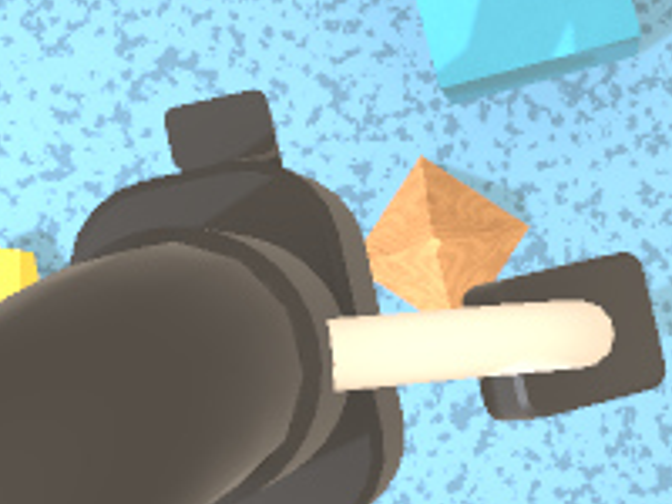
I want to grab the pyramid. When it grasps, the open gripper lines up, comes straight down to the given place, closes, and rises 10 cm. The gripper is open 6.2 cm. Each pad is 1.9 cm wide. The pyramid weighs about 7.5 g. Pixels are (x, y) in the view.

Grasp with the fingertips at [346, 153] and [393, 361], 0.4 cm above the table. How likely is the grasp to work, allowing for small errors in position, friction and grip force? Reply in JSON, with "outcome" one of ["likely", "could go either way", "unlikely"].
{"outcome": "unlikely"}
